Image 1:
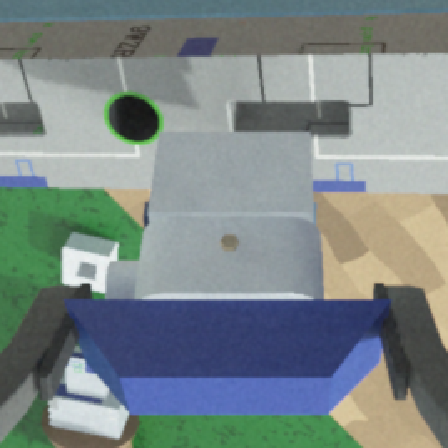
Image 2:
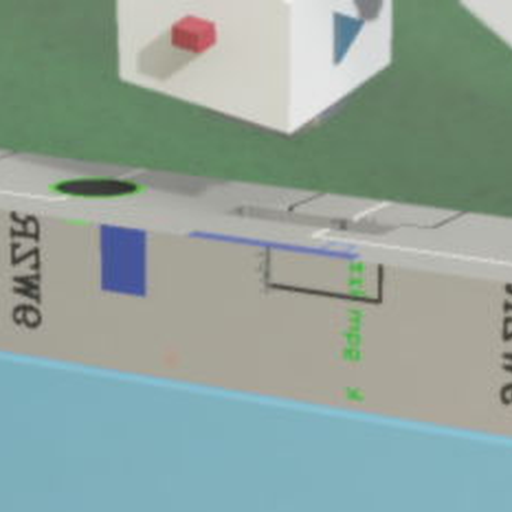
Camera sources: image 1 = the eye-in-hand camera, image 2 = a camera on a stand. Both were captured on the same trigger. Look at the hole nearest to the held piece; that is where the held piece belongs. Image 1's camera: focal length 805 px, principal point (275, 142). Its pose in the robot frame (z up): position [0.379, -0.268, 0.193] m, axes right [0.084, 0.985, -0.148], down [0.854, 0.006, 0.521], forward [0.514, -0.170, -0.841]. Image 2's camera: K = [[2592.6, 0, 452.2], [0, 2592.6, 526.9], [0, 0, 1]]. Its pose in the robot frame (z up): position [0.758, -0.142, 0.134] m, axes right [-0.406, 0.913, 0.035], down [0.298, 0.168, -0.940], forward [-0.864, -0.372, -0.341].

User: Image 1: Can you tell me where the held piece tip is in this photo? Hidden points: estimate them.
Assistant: (238, 148)
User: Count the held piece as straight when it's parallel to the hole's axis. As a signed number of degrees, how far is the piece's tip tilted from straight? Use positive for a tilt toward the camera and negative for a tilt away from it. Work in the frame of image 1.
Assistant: +12°
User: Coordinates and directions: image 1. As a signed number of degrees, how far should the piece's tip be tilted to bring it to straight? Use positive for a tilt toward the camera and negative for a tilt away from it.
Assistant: -12°
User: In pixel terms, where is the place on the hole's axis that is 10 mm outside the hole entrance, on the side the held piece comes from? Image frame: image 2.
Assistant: (310, 142)
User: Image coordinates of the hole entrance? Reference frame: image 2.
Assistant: (309, 217)
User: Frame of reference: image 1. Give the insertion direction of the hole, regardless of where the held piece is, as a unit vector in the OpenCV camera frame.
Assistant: [0.15, -0.52, 0.84]
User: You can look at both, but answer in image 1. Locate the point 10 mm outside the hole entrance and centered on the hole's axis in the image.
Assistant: (282, 145)
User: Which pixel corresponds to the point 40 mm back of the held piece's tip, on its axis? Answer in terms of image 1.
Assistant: (230, 336)
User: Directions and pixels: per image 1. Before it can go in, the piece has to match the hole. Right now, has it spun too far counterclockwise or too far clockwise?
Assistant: clockwise
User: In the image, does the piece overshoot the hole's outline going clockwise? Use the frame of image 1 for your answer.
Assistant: Yes.
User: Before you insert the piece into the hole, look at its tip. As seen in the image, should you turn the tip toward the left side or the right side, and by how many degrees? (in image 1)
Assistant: The right side, 12 degrees
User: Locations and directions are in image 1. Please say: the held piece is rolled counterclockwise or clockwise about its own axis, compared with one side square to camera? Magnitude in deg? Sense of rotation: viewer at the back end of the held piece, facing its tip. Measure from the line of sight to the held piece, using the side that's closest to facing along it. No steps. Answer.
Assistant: Counterclockwise, 4°
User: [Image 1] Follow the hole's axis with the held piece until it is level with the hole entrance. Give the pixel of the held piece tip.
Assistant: (249, 117)
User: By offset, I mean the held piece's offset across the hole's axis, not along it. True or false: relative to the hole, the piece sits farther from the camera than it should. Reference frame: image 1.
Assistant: True
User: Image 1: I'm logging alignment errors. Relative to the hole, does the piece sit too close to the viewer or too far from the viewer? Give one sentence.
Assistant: It sits too far from the viewer.
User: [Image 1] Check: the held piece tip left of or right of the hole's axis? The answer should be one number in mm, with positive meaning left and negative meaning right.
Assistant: +7.7
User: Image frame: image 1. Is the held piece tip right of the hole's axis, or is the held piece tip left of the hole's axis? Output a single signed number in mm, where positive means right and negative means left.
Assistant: -7.7
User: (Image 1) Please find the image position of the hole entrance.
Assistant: (289, 119)
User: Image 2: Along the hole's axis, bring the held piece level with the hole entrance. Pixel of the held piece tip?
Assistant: (256, 209)
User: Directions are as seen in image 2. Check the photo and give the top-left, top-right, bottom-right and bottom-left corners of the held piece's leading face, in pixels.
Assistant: (211, 114), (227, 104), (302, 128), (287, 139)
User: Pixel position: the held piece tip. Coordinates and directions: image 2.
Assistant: (256, 121)
